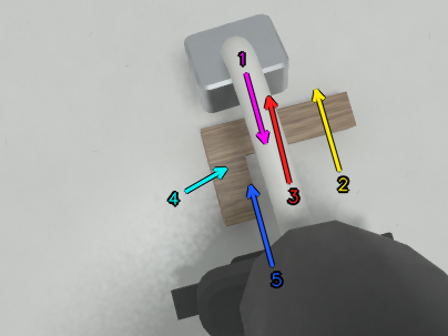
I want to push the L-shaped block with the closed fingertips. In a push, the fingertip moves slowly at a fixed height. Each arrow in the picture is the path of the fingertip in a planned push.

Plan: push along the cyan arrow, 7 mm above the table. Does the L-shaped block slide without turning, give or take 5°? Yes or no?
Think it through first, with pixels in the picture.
The push goes from [186, 191] to [225, 169].
In the picture, it goes mostly right.
The center of mass is at [263, 147].
The push's line passes through the center of mass.
Pushing right, through the center of mass, slides it with almost no turn.
Answer: Yes
